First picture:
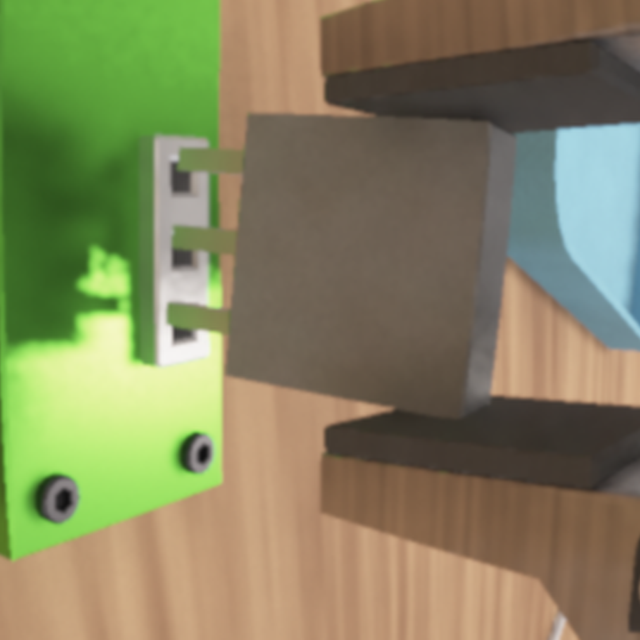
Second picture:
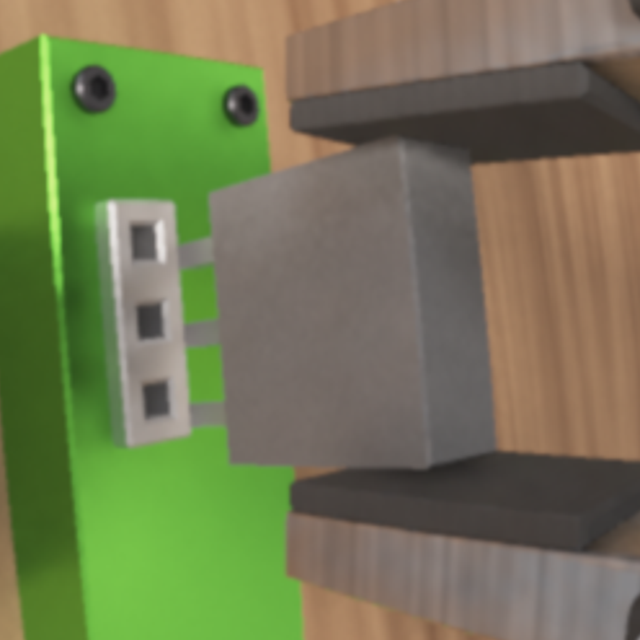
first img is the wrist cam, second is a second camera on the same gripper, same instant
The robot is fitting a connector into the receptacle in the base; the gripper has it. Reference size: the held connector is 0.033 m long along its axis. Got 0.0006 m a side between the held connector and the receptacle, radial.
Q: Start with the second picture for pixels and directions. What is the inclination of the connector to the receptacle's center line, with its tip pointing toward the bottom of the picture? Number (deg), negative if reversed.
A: 4
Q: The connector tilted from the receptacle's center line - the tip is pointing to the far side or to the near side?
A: far side
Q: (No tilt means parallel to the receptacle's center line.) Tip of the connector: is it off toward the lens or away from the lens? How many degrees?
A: Away from the lens, 6°
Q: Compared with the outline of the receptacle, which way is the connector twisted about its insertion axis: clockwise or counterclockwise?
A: It's twisted clockwise.
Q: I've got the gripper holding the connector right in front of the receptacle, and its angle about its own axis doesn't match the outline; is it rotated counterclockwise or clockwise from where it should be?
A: It's rotated 3° clockwise from where it should be.
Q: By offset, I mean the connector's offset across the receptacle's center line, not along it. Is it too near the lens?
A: No
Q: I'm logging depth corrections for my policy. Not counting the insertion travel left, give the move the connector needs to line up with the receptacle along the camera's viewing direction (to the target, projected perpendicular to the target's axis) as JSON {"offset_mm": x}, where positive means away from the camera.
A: {"offset_mm": -3.4}
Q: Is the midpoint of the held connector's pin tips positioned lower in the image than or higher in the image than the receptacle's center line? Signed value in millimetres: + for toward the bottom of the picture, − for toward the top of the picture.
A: 1.6
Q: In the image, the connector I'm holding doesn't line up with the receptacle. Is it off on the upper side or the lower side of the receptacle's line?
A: lower
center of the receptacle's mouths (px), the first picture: (184, 250)
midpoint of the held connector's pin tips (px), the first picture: (178, 236)
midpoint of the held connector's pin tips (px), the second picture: (192, 335)
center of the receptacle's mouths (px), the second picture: (153, 321)
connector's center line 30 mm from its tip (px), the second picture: (420, 303)
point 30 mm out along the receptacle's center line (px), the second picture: (399, 308)
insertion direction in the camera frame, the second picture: [-0.69, 0.05, 0.72]
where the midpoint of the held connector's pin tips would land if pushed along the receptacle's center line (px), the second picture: (179, 336)
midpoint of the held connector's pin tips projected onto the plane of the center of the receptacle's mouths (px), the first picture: (163, 235)
